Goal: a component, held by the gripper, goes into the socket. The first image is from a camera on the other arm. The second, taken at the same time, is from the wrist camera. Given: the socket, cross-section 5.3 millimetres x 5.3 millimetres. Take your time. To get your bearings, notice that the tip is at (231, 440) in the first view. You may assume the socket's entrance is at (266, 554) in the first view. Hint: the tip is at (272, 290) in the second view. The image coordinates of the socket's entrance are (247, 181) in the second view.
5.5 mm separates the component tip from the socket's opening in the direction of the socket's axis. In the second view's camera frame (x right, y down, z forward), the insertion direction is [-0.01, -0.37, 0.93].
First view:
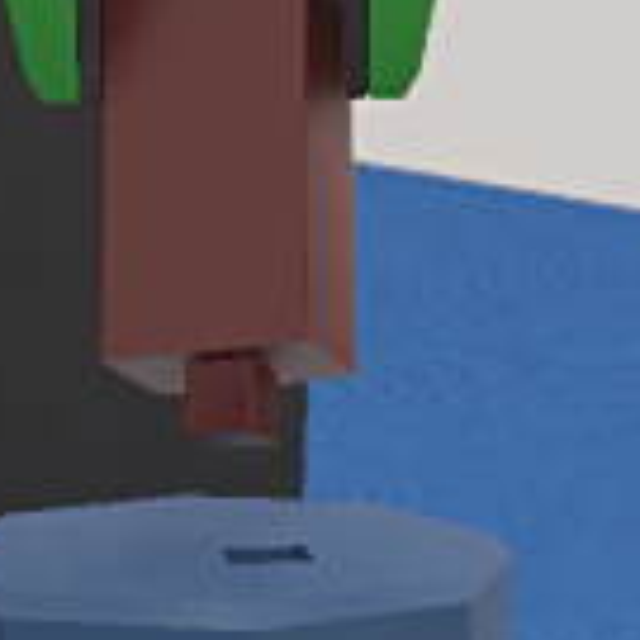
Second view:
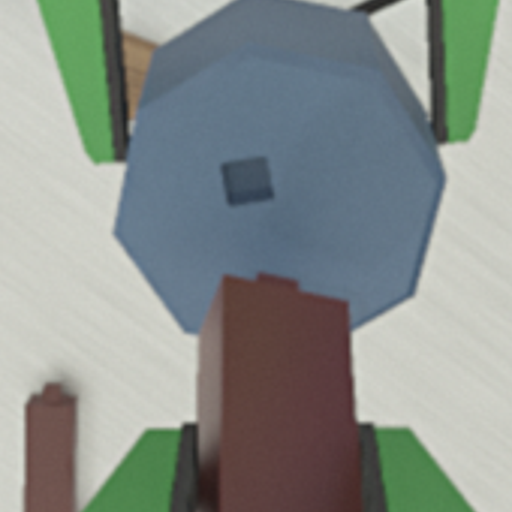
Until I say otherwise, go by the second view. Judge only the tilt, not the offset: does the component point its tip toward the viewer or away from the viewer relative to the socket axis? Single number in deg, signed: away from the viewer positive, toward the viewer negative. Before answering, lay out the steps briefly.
If it were straight, the component would be seen about 23° from end-on
It's seen about 43° from end-on
Its back end leans 43 - 23 = 20° away from the viewer, so its tip points toward the viewer
Answer: -20

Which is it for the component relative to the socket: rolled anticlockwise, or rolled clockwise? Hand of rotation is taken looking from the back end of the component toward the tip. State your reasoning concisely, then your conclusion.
Across its tip, its midline runs from (251, 285) to (293, 294)
Matched to the socket, that would run from (250, 293) to (293, 287)
So it's rolled about 27° clockwise
Answer: Clockwise

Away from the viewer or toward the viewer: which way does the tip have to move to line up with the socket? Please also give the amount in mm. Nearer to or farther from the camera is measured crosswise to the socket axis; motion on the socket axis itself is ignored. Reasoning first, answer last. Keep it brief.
The second view: tip at (272, 290), socket at (247, 181)
The first view: tip at (231, 440), socket at (266, 554)
Let g be the gap along the axis, d the offset away from the second view's camera, and s the offset to the right in the second view
s ≈ 3.0 mm
In the second view it looks 12.0 mm out along the axis: 0.32 g + 0.95 d - 0.02 s = 12.0
In the first view it looks 7.5 mm out along the axis: 0.98 g + 0.19 d + 0.01 s = 7.5
Solving: g = 5.5 mm, d = 10.8 mm
Answer: Toward, 10.8 mm

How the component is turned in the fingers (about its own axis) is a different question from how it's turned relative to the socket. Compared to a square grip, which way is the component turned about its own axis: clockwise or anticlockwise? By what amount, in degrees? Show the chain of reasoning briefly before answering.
Across its tip, its midline runs from (251, 285) to (293, 294)
Square in the fingers, that would run from (250, 290) to (294, 290)
So it's rolled about 18° clockwise
Answer: Clockwise, 18 degrees

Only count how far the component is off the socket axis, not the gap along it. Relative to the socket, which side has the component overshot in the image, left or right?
Right

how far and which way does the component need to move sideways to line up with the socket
3.0 mm left

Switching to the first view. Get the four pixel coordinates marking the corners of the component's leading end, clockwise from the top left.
(182, 435), (253, 429), (279, 444), (209, 450)

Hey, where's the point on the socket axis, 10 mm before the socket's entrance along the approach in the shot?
(265, 394)

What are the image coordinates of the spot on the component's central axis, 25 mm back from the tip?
(229, 77)

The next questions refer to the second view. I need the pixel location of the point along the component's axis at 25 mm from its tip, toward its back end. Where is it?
(275, 461)

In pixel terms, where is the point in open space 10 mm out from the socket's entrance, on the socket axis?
(246, 212)

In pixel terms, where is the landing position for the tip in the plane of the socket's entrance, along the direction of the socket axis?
(272, 271)

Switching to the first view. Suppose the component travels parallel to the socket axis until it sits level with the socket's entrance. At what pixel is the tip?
(232, 522)

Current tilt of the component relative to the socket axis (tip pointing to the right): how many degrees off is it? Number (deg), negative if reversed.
0

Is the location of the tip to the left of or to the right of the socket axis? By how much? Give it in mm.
Left, 2.2 mm

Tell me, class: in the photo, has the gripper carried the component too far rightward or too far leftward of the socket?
It has carried it too far leftward.
